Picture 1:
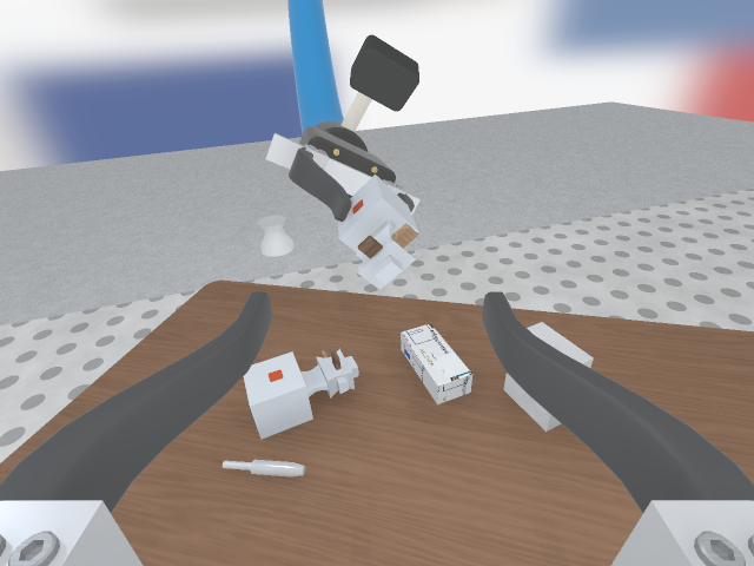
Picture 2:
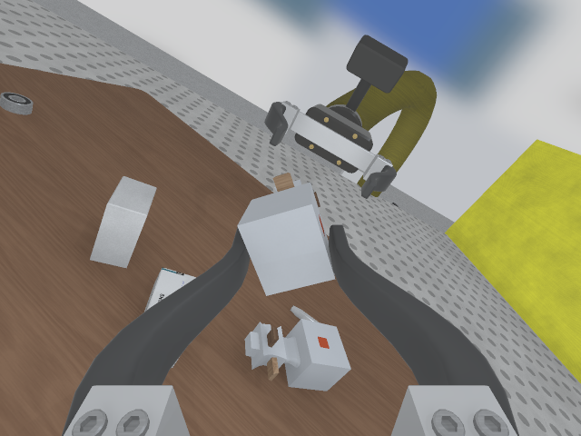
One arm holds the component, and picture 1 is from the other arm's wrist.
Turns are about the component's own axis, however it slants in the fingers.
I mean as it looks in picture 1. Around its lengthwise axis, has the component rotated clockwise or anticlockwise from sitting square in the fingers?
Clockwise
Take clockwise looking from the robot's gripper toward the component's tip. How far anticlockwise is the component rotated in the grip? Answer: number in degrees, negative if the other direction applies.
+18
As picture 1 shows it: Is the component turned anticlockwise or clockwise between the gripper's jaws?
Clockwise
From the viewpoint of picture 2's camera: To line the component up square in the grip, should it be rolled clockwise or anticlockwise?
Clockwise
